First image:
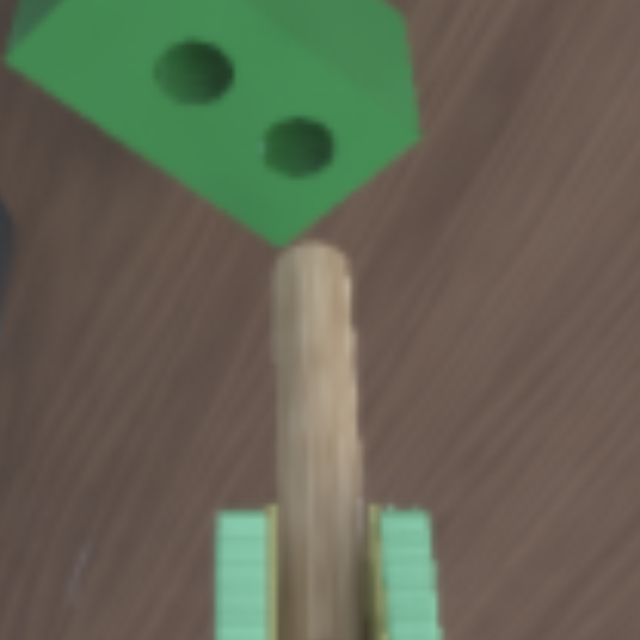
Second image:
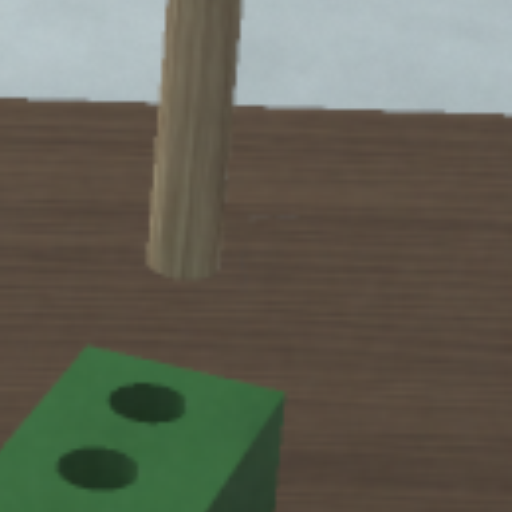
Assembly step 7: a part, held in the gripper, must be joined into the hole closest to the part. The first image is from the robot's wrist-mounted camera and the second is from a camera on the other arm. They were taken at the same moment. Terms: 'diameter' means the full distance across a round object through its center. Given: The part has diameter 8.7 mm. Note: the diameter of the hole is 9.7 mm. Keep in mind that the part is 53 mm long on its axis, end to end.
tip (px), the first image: (311,270)
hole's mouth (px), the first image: (297,148)
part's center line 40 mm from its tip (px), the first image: (319,555)
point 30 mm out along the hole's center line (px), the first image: (302,322)
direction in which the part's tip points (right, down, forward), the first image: [0.00, -0.62, 0.79]
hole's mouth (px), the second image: (148,403)
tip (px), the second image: (183,263)
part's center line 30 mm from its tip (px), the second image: (202,32)
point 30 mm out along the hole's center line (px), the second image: (164,178)
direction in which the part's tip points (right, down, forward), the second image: [-0.04, 0.93, 0.36]
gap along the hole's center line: 17.7 mm
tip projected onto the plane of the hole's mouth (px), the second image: (173,393)
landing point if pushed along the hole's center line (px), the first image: (308,172)
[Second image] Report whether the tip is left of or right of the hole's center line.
right
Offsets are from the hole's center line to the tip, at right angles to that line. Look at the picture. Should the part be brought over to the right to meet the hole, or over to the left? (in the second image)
left
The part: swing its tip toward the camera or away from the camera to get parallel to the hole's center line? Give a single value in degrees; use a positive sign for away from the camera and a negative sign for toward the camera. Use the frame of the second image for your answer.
0
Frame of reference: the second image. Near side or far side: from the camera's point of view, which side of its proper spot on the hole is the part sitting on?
Far side
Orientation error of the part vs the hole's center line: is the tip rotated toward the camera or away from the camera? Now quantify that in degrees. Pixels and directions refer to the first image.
0°
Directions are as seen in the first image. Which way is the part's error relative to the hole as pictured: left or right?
Right
